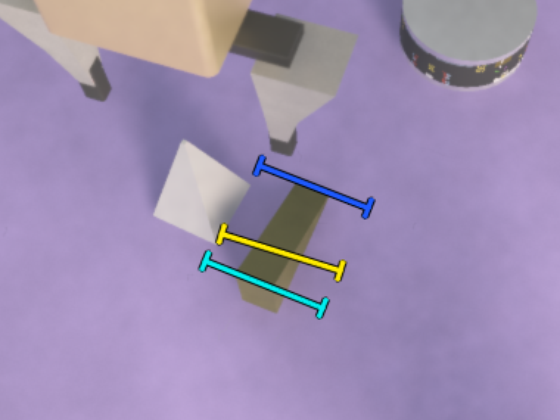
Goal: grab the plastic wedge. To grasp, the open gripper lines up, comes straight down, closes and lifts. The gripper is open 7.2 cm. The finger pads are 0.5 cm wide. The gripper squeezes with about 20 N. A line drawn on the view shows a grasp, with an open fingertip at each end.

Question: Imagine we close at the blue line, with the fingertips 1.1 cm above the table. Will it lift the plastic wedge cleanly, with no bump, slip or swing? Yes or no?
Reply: No
